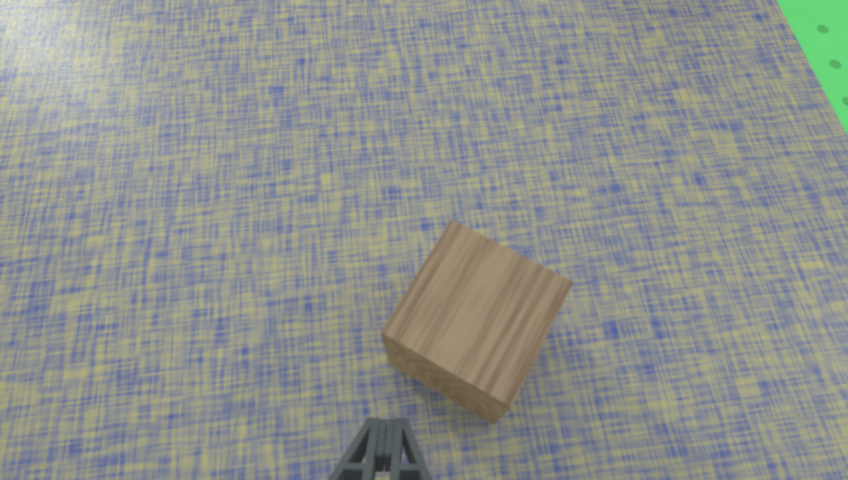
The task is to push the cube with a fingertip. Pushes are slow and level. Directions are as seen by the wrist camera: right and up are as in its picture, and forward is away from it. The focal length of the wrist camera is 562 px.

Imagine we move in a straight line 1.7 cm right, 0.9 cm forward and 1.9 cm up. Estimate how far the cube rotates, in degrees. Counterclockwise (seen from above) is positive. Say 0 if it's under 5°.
0

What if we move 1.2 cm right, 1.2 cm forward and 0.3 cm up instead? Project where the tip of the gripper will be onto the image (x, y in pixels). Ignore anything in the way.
[431, 402]
